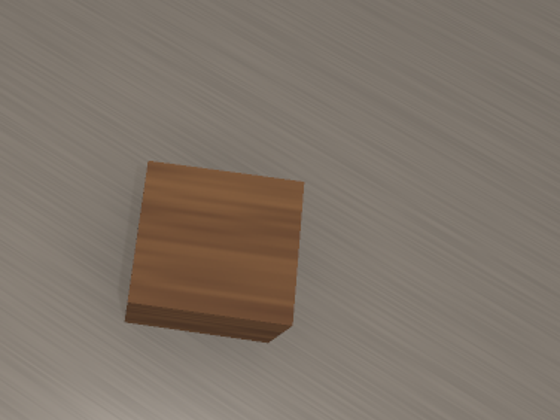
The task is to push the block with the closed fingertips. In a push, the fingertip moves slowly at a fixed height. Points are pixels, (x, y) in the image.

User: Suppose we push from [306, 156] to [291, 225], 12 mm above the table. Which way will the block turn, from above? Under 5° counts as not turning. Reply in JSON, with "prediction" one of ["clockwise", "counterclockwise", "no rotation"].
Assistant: {"prediction": "clockwise"}
